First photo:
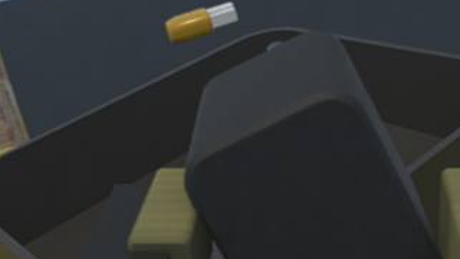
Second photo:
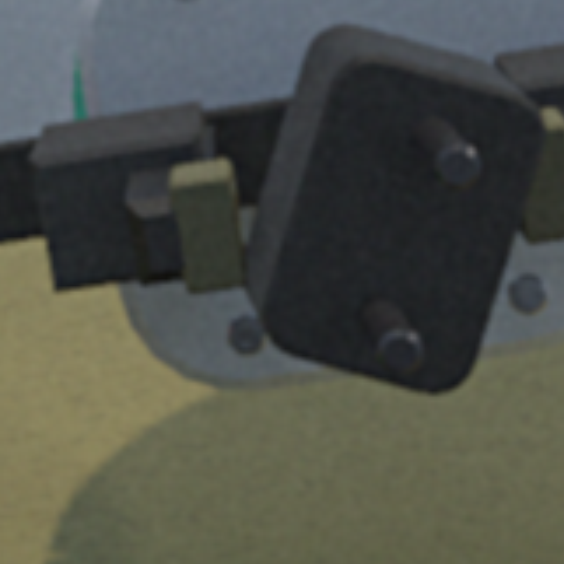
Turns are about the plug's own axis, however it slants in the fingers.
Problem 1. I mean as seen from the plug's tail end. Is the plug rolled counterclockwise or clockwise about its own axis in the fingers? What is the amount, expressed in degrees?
Counterclockwise, 26 degrees
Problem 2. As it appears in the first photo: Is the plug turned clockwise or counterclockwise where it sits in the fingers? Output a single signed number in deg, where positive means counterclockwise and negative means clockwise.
+26
